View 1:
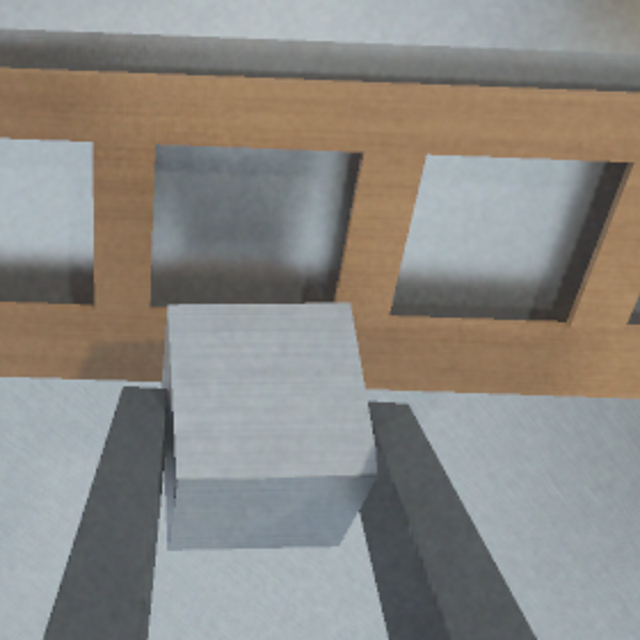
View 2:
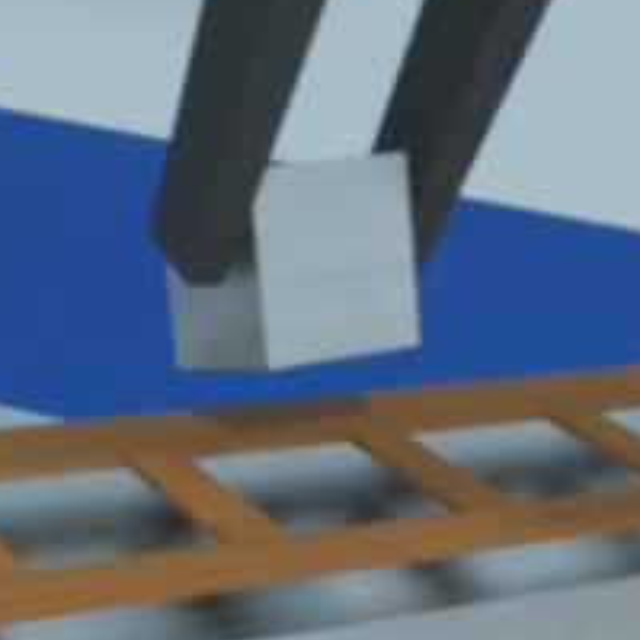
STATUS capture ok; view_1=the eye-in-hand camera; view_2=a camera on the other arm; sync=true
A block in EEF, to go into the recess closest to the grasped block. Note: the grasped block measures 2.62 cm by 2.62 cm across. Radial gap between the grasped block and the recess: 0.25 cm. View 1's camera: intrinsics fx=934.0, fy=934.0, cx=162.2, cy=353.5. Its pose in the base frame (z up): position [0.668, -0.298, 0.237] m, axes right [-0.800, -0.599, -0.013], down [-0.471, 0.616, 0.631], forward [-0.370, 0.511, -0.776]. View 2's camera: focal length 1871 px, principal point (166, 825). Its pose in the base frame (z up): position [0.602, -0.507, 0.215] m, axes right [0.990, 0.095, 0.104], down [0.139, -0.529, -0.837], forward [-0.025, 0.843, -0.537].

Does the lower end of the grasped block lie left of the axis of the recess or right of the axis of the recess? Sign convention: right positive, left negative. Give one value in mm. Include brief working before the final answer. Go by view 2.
Leading end at (296, 357), recess at (321, 480)
Gap along the axis ≈ 15.0 mm
Pushed straight in, it lands at (282, 452)
Its miss has a component of 43.2 px left
Scale that way ≈ 6.6 px/mm
Offset = 43.2 / 6.6 = 6.5 mm
Final answer: -6.5
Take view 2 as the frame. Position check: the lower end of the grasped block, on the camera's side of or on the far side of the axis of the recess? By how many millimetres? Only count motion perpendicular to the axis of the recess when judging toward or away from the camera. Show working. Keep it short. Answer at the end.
View 2: leading end at (296, 357), recess at (321, 480)
View 1: leading end at (248, 351), recess at (250, 237)
Let g be the gap along the axis, d the offset away from view 2's camera, and s the offset to the right in view 2
s ≈ -6.6 mm
In view 2 it looks 17.3 mm out along the axis: 0.93 g + 0.37 d = 17.3
In view 1 it looks -2.2 mm across the axis (right is positive): -0.73 d - 0.68 s = -2.2
Solving: g = 15.0 mm, d = 9.2 mm
Final answer: far side, 9.2 mm
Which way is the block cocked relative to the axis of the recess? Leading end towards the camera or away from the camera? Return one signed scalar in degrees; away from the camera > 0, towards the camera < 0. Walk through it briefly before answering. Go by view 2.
If it were straight, the block would be seen about 72° from end-on
It's seen about 86° from end-on
Its rear end leans 86 - 72 = 14° away from the camera, so its leading end points towards the camera
Final answer: -14
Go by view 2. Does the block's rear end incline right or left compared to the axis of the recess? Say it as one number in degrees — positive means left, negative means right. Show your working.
Leading end at (296, 357)
20 mm back along its center line: (283, 217)
If it were straight, that would be at (315, 222)
The difference has a component of 33.4 px left
At about 6.89 px/mm, that's 33.4 / 6.89 = 4.8 mm
Its rear end leans asin(4.8 / 20) = 14° that way, so its leading end points right
Final answer: 14
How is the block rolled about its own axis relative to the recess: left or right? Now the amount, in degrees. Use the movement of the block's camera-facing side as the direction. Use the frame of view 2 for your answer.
0 deg
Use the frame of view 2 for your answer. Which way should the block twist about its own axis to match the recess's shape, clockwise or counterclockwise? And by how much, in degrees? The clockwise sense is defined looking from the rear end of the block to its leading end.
0 deg
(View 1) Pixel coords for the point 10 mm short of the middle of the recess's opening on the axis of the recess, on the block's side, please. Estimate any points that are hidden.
(254, 273)
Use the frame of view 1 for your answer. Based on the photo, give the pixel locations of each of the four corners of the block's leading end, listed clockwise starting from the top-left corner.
(167, 303), (350, 302), (317, 392), (160, 394)
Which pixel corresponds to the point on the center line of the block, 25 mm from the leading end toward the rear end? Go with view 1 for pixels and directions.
(264, 502)
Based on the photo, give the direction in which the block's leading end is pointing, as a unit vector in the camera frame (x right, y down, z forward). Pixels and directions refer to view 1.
[-0.04, -0.85, 0.52]
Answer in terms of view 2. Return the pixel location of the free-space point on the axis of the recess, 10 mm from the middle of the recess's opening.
(331, 416)
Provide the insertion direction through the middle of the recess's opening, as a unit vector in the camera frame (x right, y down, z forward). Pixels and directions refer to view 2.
[-0.10, 0.84, 0.54]
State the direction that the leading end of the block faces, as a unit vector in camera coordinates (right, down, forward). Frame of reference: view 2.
[0.11, 0.95, 0.30]
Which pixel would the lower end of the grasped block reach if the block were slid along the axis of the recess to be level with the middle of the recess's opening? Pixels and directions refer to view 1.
(243, 295)
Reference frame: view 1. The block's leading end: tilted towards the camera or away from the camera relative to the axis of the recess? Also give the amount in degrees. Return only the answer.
towards, 19 deg
